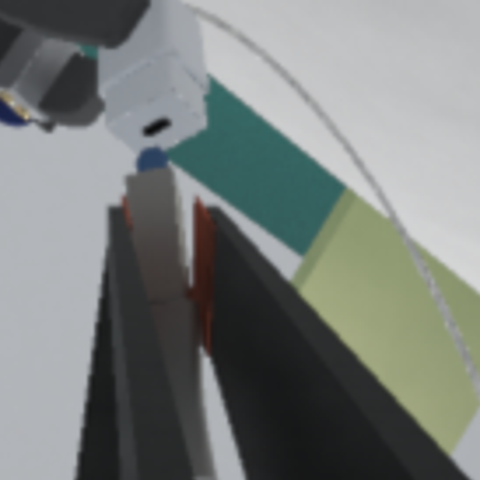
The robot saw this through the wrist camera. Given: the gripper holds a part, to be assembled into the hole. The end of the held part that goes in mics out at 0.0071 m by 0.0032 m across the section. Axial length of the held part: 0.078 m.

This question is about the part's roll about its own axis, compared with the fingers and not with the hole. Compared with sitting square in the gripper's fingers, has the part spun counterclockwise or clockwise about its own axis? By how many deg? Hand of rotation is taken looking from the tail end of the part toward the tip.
Unclear from this view: somewhere between 3 degrees counterclockwise and 38 degrees counterclockwise. I'd look again from closer, or from another side.
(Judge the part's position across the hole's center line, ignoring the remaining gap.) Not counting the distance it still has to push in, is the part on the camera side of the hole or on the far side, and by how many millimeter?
On the camera side, 2.0 mm.
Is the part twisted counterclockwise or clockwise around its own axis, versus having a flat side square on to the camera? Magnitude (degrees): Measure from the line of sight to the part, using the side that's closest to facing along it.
Can't tell exactly from this view: probably between 10 degrees clockwise and 25 degrees counterclockwise. I'd look again from closer, or from another side.
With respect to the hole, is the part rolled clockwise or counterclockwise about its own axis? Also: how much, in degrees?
Hard to tell from this view: probably between 34 degrees clockwise and 1 degree counterclockwise. I'd look again from closer, or from another side.
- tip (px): (151, 149)
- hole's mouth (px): (156, 127)
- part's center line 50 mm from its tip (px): (164, 344)
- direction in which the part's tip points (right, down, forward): [0.00, -0.76, 0.64]
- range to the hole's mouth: 21.2 cm
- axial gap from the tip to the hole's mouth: 9.0 mm
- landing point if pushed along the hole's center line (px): (149, 121)
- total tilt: 0 degrees
